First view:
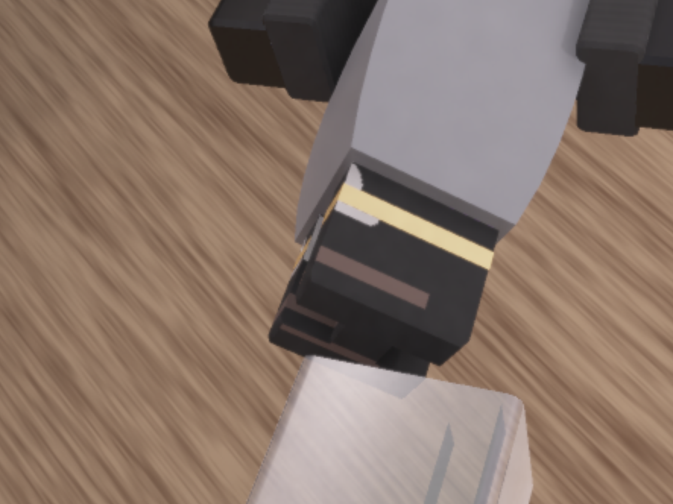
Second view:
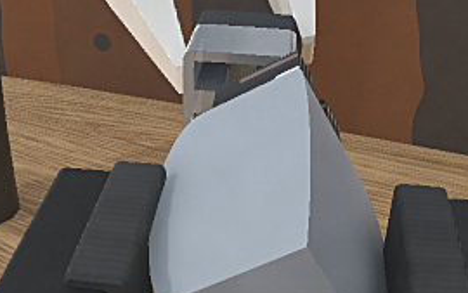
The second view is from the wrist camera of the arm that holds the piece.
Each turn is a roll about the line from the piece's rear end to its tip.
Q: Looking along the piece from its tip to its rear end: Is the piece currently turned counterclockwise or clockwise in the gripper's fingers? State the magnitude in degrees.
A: Clockwise, 31°

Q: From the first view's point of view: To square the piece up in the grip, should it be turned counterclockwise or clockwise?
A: Counterclockwise
